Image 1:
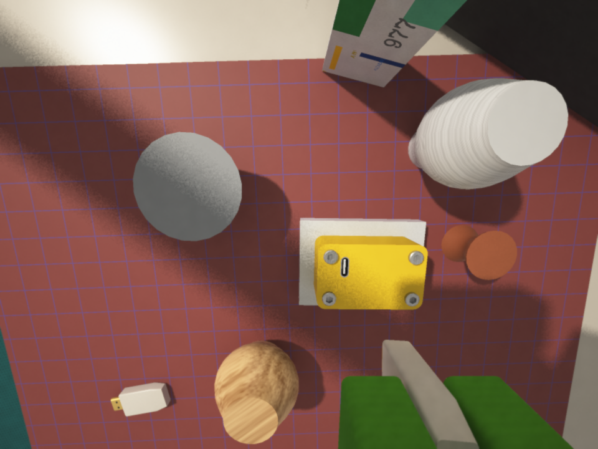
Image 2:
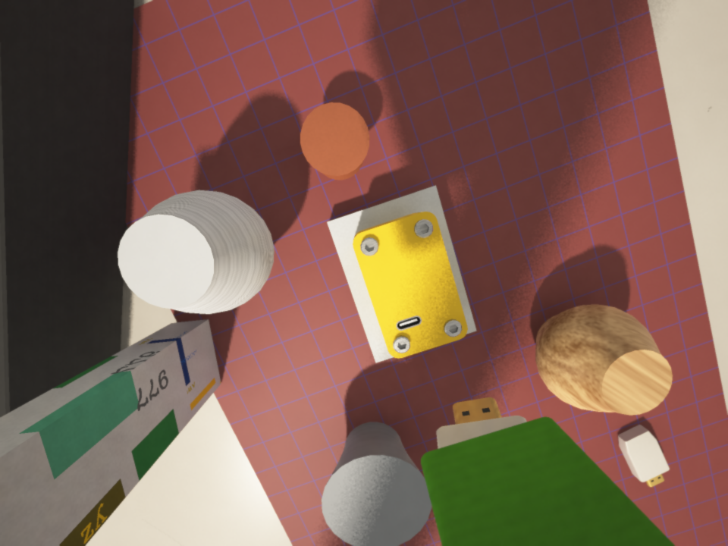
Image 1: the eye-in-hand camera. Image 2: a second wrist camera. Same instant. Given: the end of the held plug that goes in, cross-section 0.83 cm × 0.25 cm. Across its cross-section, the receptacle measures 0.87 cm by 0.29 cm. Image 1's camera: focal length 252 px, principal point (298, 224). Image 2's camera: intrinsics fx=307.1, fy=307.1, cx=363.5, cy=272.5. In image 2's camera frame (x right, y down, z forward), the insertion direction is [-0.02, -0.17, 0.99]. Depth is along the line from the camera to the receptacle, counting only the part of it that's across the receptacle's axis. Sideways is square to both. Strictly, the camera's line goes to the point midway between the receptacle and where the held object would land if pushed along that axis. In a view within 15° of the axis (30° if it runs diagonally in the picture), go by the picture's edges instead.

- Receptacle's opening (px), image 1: (344, 267)
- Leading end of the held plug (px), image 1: (387, 358)
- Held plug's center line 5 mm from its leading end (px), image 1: (392, 369)
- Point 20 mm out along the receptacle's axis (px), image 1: (355, 285)
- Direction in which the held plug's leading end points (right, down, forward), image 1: [0.09, 0.03, 1.00]
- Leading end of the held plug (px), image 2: (473, 404)
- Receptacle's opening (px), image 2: (408, 323)
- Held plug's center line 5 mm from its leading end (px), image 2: (479, 424)
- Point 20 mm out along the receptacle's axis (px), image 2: (419, 345)
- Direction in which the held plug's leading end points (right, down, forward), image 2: [0.14, -0.33, 0.93]
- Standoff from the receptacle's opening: 5.25 cm
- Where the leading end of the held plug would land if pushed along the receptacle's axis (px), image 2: (420, 318)
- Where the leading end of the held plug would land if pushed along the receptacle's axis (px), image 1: (344, 276)
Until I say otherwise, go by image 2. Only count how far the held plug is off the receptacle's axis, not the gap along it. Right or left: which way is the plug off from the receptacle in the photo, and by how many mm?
Right, 4.5 mm
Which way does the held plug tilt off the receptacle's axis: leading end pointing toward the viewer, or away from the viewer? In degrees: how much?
Toward, 4°
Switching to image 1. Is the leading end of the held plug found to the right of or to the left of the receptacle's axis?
Left
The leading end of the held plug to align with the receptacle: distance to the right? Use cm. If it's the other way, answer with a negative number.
0.21
